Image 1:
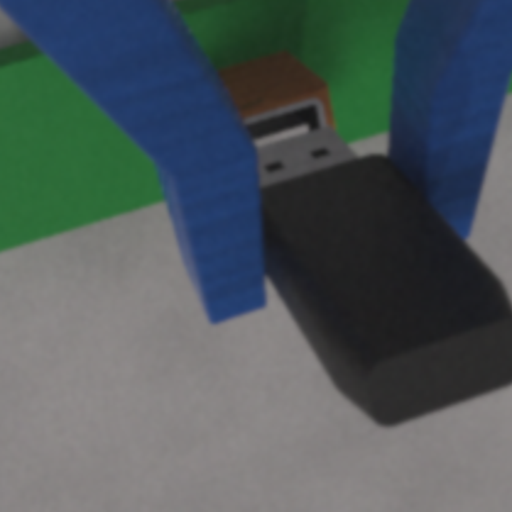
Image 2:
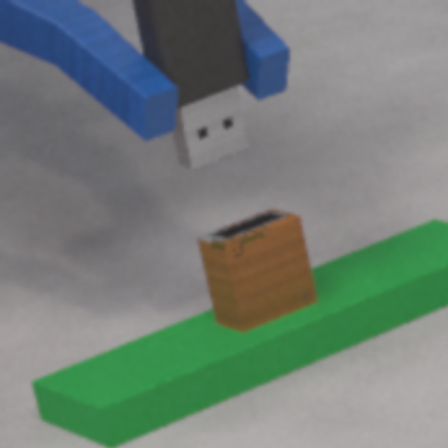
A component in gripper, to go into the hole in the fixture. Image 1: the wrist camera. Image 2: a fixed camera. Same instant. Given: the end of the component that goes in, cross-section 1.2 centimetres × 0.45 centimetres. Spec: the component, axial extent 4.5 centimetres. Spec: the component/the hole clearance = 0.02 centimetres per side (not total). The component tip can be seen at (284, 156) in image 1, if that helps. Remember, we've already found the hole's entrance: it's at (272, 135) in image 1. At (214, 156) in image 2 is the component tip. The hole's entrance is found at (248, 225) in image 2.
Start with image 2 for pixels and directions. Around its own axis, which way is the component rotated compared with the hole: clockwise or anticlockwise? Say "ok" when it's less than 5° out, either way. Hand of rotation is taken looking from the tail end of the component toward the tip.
ok
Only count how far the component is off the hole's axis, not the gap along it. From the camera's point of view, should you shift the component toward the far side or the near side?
The near side
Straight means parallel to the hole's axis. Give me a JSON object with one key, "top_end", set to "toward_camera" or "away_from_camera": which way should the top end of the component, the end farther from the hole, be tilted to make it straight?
{"top_end": "away_from_camera"}
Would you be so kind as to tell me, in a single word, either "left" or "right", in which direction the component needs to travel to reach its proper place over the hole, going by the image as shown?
right
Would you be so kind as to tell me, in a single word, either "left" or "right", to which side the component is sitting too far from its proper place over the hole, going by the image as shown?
left
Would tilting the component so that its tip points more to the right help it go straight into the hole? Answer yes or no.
yes
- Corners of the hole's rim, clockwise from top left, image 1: (220, 132), (316, 103), (322, 139), (229, 168)
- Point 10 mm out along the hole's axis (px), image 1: (299, 162)
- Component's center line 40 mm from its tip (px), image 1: (426, 344)
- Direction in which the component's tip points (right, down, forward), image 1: [-0.32, -0.47, 0.82]
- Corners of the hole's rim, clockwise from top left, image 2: (212, 234), (269, 212), (284, 216), (227, 238)
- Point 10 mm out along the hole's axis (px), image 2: (236, 170)
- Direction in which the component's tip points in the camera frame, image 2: [0.12, 0.83, 0.55]
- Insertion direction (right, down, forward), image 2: [0.16, 0.87, 0.47]
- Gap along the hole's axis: 12.9 mm
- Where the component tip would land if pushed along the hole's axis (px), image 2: (229, 227)
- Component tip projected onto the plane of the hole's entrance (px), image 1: (250, 122)
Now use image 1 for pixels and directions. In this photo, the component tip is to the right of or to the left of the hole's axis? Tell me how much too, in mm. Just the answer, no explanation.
Left, 2.8 mm
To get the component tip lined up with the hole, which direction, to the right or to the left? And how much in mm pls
Right, 2.8 mm
